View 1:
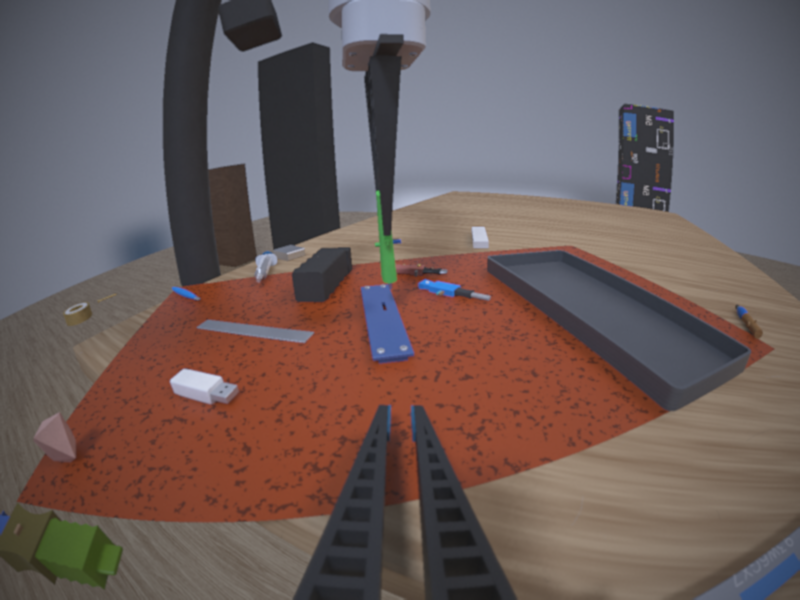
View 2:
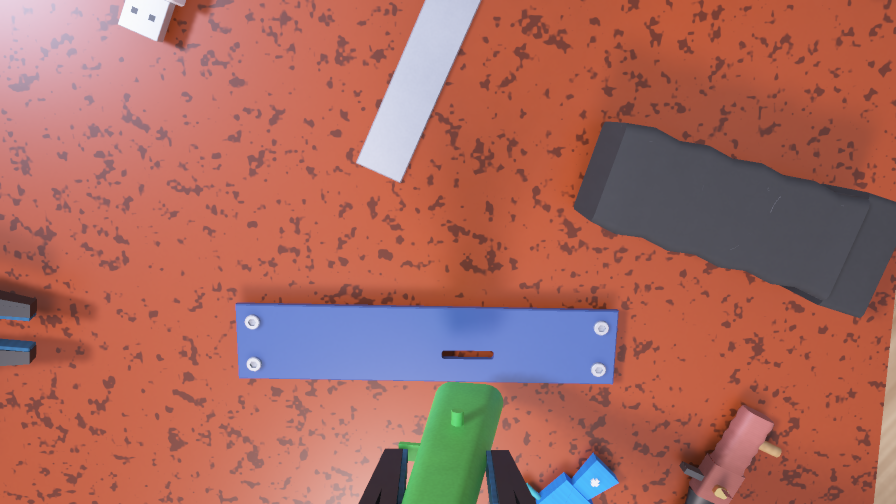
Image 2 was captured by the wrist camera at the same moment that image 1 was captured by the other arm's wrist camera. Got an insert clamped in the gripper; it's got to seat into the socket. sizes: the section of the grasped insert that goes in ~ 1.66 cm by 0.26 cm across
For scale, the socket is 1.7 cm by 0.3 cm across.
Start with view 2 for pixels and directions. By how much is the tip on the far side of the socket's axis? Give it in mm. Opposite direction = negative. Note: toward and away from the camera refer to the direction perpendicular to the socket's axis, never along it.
5.3
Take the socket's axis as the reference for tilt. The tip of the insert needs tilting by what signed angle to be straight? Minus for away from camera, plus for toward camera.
+3.7°
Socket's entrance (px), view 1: [384, 306]
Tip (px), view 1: [389, 283]
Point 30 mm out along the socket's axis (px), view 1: [381, 269]
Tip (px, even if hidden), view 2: [471, 392]
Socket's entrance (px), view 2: [467, 354]
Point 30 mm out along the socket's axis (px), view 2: [471, 393]
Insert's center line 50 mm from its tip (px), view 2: [447, 472]
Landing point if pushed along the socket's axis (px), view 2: [468, 370]
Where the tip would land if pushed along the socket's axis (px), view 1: [390, 305]
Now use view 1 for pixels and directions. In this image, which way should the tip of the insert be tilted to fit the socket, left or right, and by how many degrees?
Left, 1.7 degrees
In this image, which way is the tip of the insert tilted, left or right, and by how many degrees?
Right, 1.7 degrees
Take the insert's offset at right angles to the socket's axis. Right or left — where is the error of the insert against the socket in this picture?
Right
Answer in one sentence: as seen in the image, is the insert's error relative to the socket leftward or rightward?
Its error is rightward.
